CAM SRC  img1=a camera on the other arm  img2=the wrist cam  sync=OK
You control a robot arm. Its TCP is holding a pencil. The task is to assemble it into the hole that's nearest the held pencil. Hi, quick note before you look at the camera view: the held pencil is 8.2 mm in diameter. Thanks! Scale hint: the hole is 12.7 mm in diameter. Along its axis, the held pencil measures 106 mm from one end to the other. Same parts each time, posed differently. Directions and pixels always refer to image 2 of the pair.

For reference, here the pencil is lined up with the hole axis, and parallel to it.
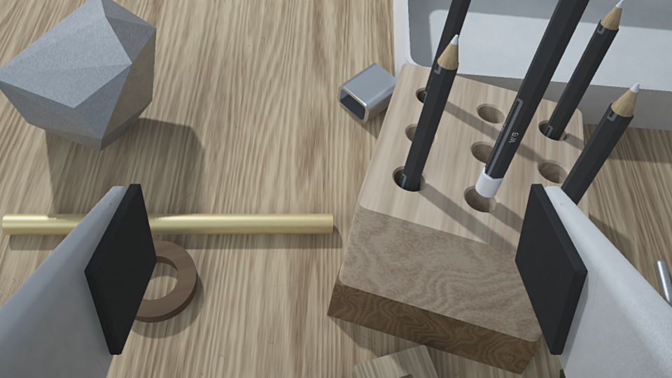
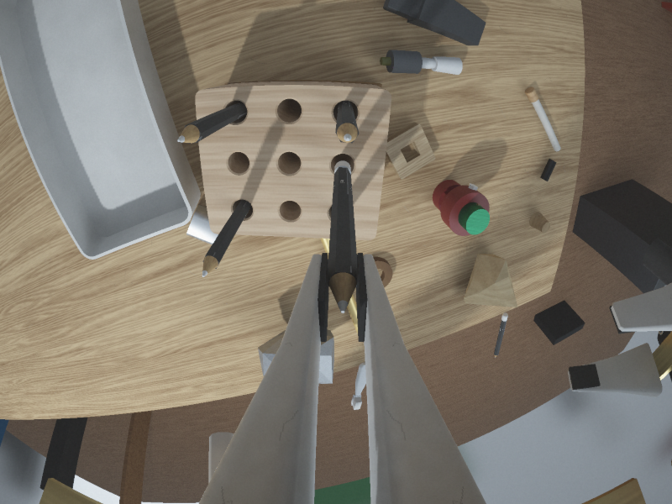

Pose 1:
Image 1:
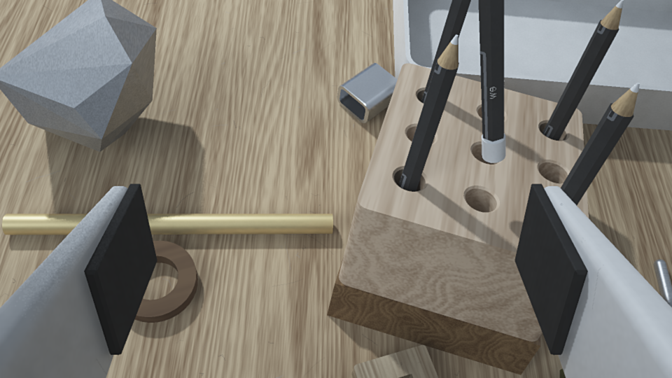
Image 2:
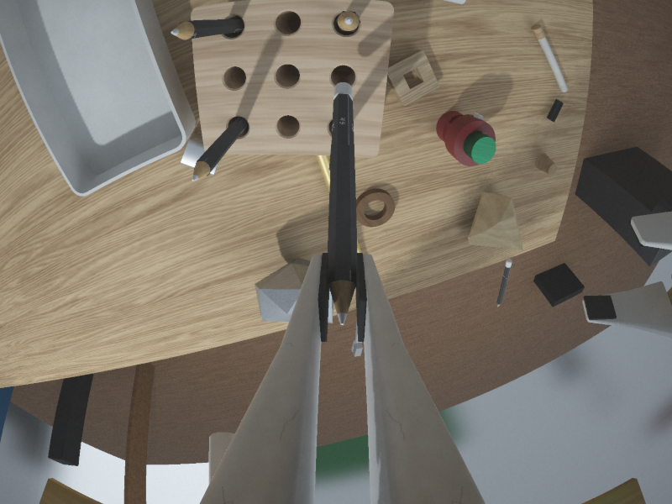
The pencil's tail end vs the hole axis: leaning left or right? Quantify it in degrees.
0°
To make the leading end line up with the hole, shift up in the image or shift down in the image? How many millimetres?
2.3 mm up

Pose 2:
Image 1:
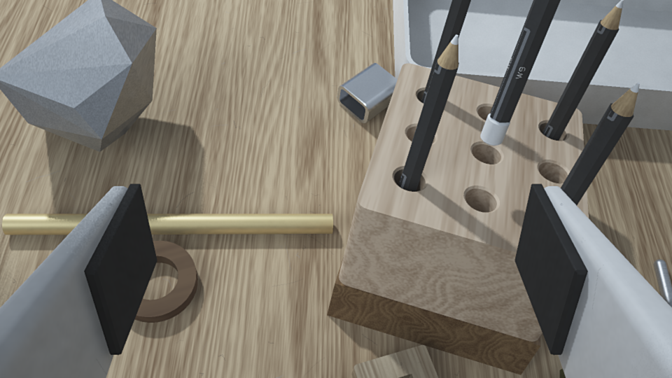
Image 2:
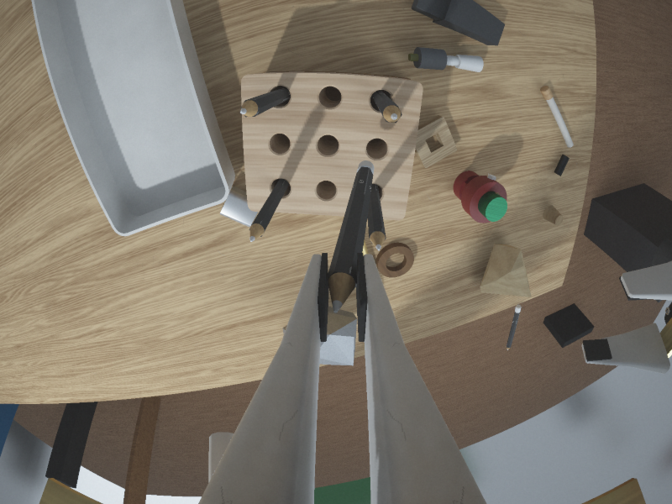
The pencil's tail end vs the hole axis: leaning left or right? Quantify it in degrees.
5° left
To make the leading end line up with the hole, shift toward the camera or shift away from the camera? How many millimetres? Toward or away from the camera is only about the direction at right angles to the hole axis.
2.9 mm toward
